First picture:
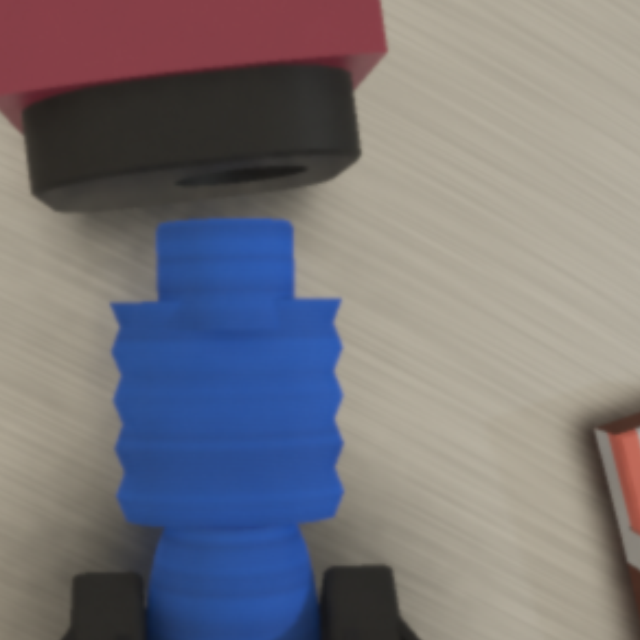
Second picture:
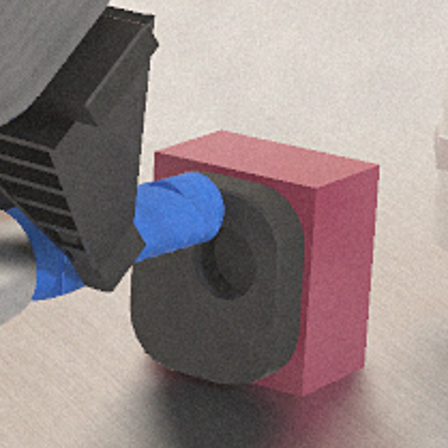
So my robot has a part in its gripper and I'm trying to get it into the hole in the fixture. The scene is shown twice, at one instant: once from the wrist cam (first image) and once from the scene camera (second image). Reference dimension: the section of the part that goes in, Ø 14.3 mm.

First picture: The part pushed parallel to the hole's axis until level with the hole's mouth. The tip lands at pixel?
(217, 165)

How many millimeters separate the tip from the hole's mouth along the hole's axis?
6.1 mm

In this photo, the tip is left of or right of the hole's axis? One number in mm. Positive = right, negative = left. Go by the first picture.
-2.5

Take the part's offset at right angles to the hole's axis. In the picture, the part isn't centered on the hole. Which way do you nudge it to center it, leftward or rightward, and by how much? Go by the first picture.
Rightward, 2.5 mm

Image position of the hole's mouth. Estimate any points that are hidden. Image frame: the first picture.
(241, 176)

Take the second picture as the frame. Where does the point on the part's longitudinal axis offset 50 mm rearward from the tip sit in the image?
(33, 252)

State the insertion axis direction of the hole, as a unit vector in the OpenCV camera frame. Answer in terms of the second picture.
[0.56, -0.25, 0.79]

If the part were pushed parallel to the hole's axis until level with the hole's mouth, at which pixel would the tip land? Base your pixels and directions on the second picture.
(214, 199)

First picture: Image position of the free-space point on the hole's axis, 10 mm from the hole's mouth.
(251, 260)

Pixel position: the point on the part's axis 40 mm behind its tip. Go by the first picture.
(232, 596)

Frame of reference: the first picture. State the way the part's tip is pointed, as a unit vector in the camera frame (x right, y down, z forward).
[-0.03, -0.98, -0.21]

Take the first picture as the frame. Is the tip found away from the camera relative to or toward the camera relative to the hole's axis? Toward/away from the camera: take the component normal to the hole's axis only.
Toward

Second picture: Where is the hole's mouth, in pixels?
(224, 263)

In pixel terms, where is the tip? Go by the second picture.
(198, 205)

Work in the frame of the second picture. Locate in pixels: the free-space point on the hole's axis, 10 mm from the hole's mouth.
(197, 274)

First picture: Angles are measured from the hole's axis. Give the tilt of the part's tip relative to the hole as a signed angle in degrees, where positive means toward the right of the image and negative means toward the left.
+5.4°

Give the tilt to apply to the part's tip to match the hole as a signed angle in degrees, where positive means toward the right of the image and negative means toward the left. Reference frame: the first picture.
-5.4°

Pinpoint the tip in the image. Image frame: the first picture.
(224, 223)
